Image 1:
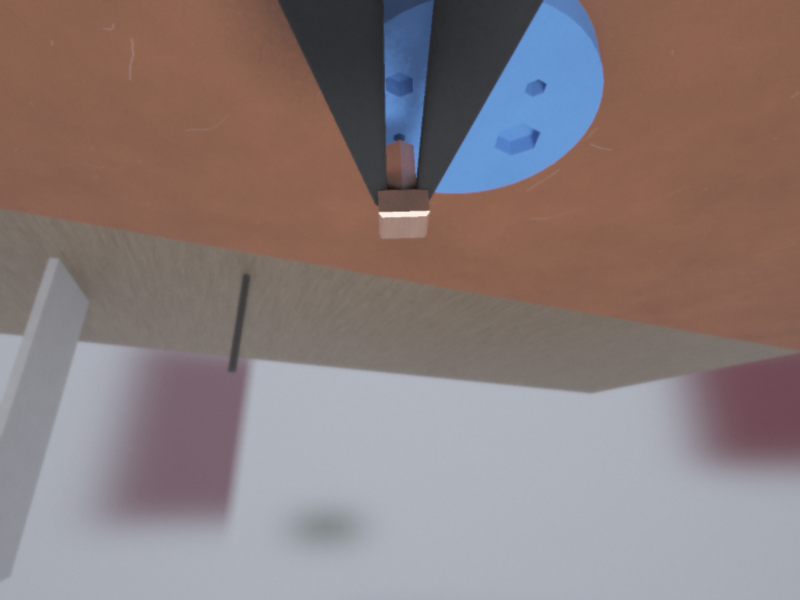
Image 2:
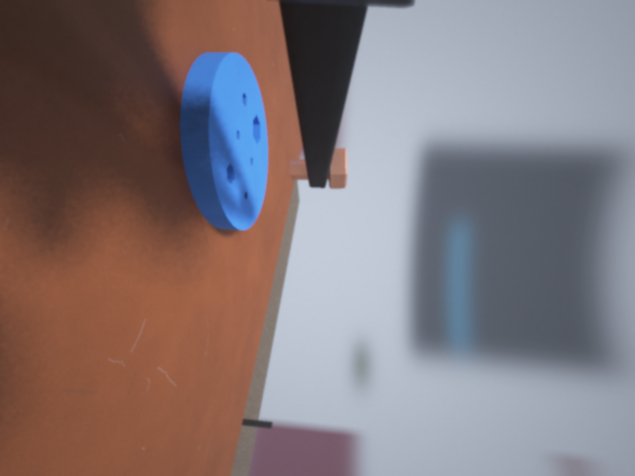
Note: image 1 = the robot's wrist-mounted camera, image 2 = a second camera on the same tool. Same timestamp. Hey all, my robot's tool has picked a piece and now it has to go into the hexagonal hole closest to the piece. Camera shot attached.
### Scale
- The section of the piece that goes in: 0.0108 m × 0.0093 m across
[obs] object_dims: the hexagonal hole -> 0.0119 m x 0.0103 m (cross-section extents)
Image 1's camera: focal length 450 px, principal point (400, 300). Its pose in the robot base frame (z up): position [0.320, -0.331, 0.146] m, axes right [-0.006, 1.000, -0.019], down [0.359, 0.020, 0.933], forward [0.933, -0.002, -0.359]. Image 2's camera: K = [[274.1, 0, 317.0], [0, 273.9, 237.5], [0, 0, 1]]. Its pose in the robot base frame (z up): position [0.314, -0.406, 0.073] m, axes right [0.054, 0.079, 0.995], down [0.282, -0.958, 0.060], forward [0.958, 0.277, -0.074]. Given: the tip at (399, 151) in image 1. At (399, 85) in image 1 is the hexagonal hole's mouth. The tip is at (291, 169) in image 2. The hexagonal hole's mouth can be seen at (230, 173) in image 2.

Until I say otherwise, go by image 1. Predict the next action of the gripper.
Tilt the piece's rear end 4 degrees to the left, pivoting on its tip. Move the piece 1 mm to the left and 6 mm further from the camera. Then guide it straight in.
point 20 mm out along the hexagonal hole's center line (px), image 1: (398, 128)
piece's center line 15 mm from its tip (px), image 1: (401, 189)
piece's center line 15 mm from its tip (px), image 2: (319, 169)
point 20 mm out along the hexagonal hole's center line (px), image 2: (265, 175)
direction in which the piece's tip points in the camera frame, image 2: [-1.00, 0.00, 0.05]
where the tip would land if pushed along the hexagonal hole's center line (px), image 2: (227, 167)
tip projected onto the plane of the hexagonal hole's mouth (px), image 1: (401, 71)

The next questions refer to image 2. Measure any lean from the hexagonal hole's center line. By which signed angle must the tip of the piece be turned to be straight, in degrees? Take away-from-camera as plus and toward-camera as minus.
+2°

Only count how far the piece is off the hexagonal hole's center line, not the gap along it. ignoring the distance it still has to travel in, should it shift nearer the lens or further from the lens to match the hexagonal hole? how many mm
further from the lens, 5 mm

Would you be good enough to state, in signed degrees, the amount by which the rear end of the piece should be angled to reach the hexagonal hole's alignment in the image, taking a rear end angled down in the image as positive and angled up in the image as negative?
+3°
